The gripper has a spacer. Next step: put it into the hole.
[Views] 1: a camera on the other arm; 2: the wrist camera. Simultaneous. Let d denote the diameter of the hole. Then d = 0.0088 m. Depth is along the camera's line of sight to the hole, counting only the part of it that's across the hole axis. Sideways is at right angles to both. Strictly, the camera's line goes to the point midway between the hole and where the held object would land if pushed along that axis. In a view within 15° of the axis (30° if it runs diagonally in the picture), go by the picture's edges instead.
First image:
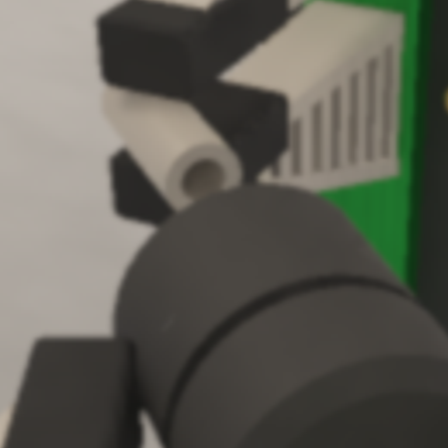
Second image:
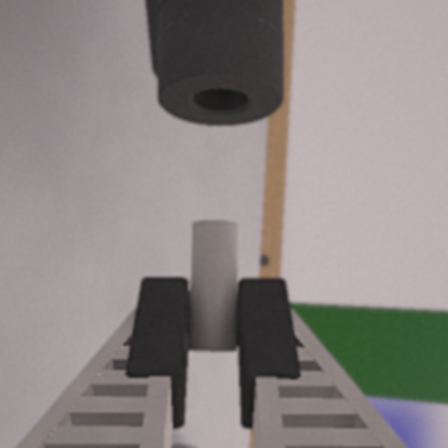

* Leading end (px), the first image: (203, 180)
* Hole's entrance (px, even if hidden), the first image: (243, 302)
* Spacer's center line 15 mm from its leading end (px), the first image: (146, 113)
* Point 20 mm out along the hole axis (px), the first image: (166, 182)
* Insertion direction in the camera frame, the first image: [0.37, 0.52, -0.77]
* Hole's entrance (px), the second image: (220, 102)
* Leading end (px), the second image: (215, 224)
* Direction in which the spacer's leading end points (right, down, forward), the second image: [0.02, -1.00, 0.07]
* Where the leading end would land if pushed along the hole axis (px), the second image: (217, 93)
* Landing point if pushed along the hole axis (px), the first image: (285, 298)

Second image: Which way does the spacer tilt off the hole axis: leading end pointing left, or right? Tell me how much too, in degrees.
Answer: Right, 1°

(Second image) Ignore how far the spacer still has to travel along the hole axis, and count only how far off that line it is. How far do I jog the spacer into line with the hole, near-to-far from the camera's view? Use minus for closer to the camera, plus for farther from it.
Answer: +3.3 mm

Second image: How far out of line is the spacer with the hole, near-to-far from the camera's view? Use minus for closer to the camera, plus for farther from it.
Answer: -3.3 mm

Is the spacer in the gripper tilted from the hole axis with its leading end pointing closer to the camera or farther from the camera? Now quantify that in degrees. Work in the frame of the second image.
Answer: Closer, 3°

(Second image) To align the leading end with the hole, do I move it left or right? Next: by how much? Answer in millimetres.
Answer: Right, 0.5 mm

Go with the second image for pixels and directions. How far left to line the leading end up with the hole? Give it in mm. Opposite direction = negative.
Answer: -0.5
